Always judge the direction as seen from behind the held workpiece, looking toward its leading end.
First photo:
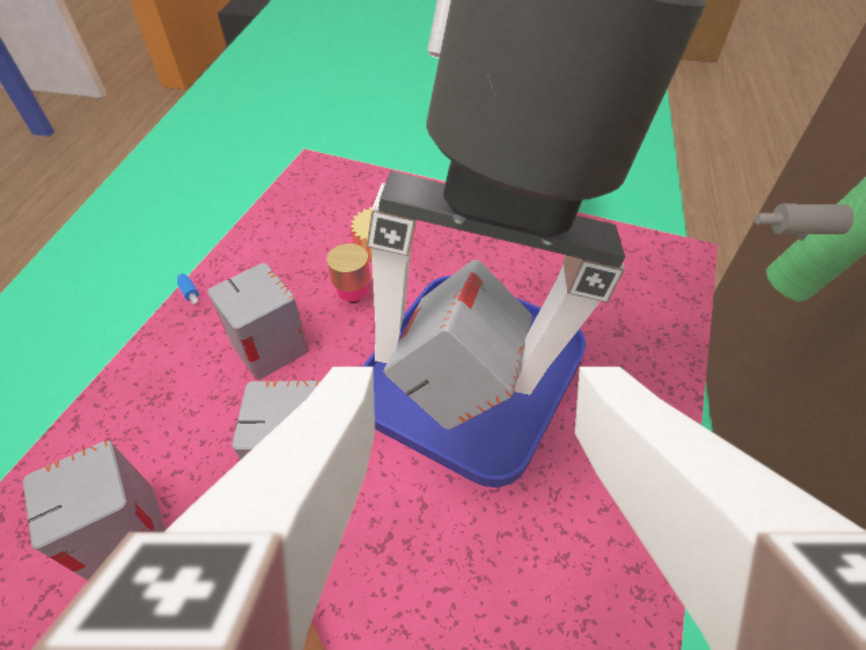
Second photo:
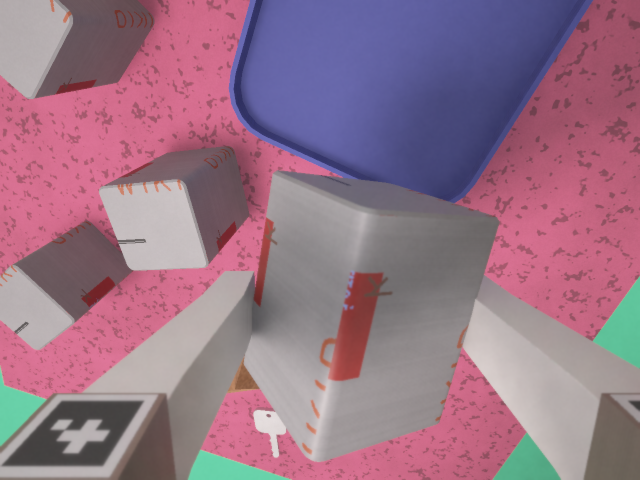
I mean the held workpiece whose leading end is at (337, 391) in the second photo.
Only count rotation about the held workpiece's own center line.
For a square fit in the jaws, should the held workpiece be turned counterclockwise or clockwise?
Clockwise

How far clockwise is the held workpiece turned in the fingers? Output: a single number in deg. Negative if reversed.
-31
